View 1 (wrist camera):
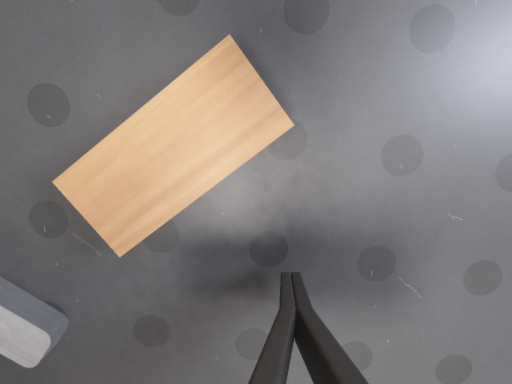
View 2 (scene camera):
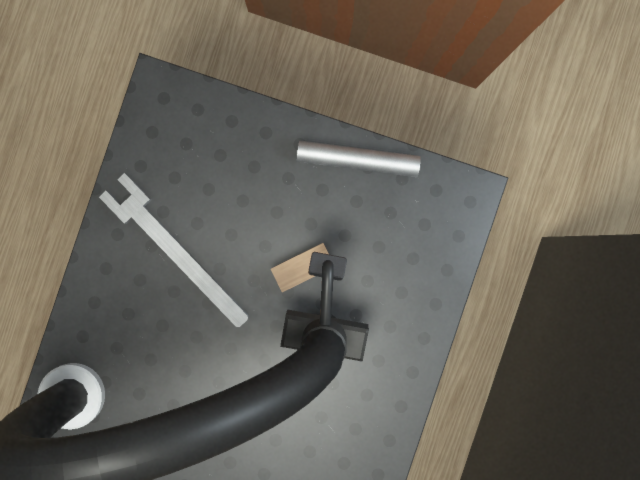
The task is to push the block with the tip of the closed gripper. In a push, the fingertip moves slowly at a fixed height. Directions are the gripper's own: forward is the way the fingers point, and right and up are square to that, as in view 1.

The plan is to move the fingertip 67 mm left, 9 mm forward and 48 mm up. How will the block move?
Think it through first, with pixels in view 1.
The push goes from (289, 288) to (126, 177).
In view 1, it goes mostly left.
The center of mass is at (179, 151).
The push's line passes below the center of mass.
Pushing left, below the center of mass, turns it clockwise.
Answer: It slides, and turns clockwise by about 35° (seen from above).
